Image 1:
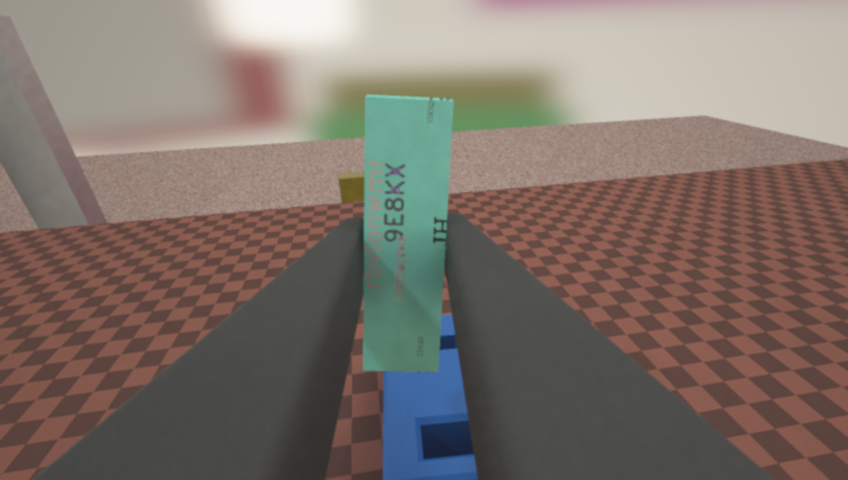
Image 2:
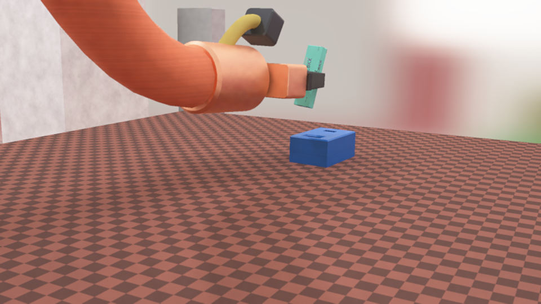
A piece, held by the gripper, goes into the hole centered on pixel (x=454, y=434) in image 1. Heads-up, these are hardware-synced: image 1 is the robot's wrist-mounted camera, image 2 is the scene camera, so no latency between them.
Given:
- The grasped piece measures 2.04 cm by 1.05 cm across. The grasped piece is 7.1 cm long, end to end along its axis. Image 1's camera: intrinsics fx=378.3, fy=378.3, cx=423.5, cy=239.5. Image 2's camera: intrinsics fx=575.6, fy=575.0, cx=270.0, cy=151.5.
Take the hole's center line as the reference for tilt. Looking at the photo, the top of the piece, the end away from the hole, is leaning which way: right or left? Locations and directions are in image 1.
right
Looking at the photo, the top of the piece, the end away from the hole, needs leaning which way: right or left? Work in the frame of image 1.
left
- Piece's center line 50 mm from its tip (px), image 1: (406,186)
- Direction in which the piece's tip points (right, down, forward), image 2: [-0.24, 0.97, 0.03]
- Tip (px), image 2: (303,106)
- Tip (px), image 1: (401,362)
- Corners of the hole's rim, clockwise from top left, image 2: (302,135), (307,134), (324,136), (319,137)
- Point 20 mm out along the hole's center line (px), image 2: (314,118)
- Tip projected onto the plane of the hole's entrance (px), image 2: (302,134)
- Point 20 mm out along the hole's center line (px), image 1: (455,392)
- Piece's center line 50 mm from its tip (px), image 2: (313,64)
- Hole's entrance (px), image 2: (313,136)
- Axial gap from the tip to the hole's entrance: 32.8 mm
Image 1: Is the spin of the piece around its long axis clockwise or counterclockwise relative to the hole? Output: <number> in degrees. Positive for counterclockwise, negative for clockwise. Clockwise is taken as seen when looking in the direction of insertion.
-3
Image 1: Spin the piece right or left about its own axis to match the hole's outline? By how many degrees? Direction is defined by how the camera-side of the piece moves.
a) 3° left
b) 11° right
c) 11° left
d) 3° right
d
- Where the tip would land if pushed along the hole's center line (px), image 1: (406,435)
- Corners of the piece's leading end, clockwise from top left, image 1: (369,353), (434,354), (436,372), (365,371)
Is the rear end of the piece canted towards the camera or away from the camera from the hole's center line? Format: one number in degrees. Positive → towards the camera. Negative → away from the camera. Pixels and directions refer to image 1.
-16
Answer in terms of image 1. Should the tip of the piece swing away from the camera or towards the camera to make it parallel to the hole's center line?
Away
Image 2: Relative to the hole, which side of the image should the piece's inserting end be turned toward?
Right
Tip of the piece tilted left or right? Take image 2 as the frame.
Left
